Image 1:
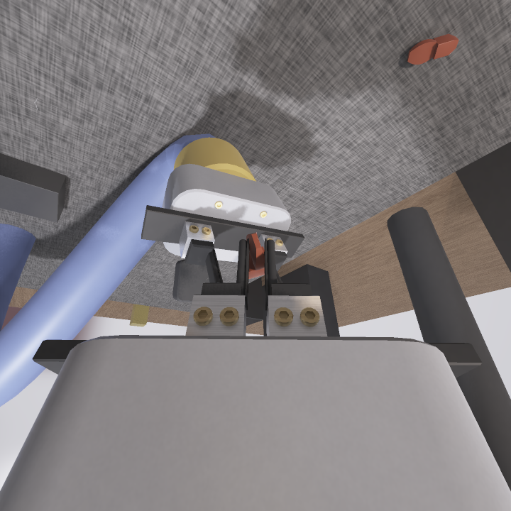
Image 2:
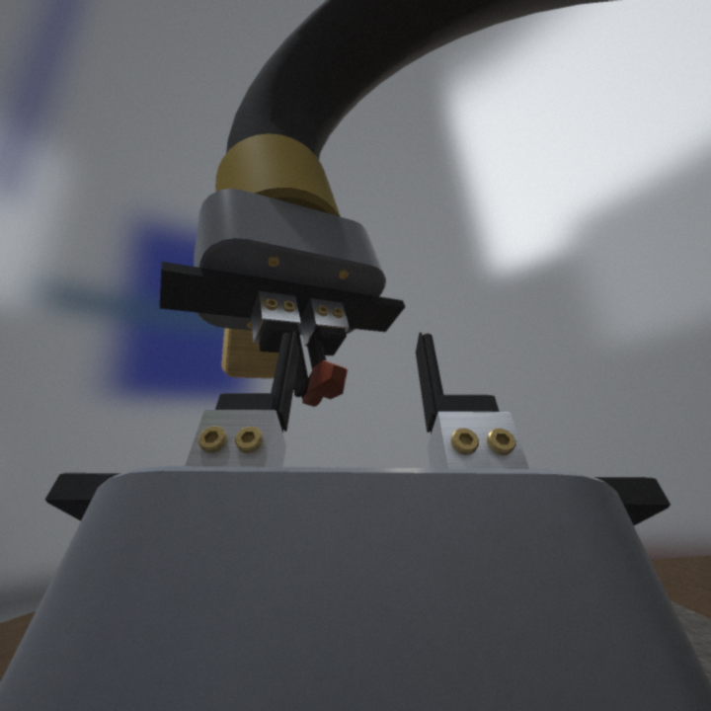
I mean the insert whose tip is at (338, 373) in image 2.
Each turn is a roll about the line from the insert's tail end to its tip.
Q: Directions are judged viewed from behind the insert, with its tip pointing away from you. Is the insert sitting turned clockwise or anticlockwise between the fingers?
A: anticlockwise
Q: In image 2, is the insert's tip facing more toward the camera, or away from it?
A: toward
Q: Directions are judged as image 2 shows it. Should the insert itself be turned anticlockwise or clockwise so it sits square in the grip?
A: anticlockwise
